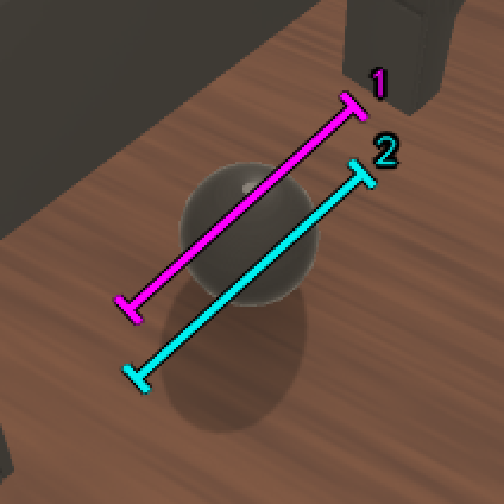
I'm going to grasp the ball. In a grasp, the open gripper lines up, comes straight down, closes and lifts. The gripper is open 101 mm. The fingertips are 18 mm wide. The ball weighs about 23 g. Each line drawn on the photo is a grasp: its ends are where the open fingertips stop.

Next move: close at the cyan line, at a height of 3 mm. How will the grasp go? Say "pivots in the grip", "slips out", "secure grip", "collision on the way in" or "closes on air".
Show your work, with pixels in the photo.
Open fingertips: (136, 378) and (362, 173)
Way in: clear.
The fingers overlap it by 39 mm from their tips.
Width at the pads: 41 mm
Once gripped, the pads press on it head-on.
Weight: about 23 g
Center of mass: (249, 233), 2 mm horizontally from the middle of where it's gripped
The pads can hold that.
Answer: secure grip
